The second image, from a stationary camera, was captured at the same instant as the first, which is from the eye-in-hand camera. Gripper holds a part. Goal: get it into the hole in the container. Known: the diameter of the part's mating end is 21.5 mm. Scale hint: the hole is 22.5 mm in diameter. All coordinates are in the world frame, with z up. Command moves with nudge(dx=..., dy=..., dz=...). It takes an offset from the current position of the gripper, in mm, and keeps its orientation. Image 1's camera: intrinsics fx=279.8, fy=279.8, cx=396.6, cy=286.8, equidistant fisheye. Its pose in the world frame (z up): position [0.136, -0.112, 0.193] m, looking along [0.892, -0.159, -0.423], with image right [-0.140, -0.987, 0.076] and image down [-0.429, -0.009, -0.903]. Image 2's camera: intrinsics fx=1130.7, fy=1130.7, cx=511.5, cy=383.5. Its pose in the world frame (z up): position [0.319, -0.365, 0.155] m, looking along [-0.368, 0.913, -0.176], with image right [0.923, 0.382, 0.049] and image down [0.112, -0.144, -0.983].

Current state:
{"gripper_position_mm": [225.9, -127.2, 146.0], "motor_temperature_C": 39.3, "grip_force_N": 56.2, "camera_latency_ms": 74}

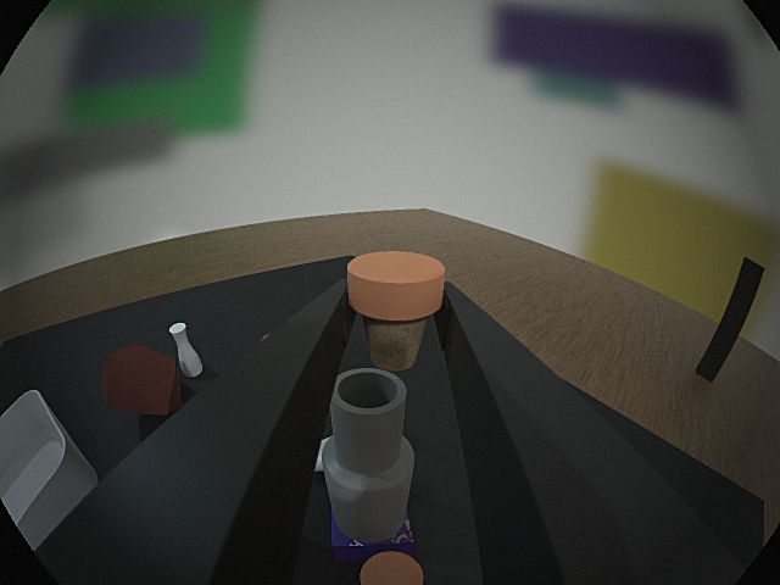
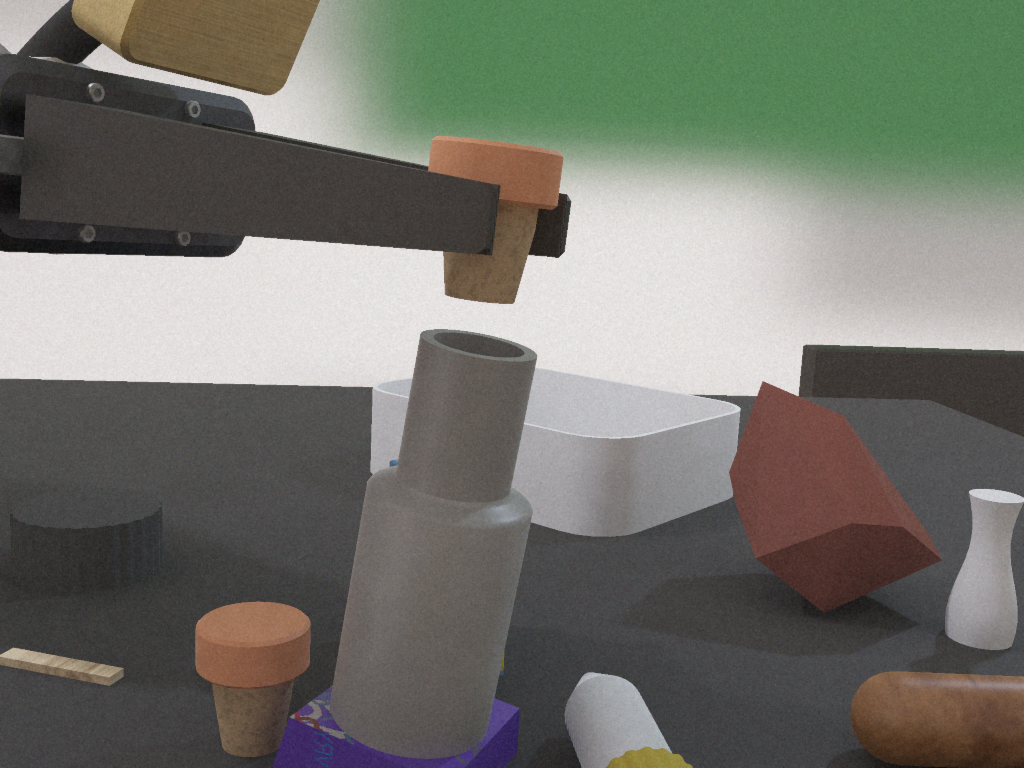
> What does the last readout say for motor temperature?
39.3 C
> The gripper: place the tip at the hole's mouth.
nudge(dx=-3.8, dy=9.5, dz=-12.3)
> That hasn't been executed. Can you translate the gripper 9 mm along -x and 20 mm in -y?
nudge(dx=-9.0, dy=-20.0, dz=0.0)
